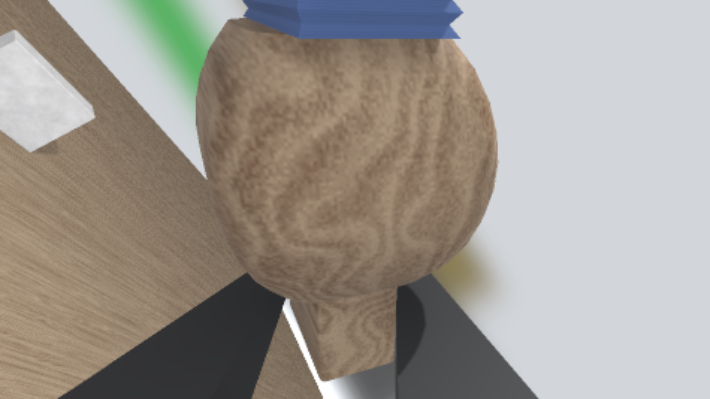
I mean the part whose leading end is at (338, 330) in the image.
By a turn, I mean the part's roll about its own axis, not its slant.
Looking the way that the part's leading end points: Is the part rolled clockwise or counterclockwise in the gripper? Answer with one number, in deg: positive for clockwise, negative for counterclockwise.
-25
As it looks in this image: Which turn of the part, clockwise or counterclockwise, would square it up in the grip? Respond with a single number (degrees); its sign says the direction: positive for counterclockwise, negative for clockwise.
-25
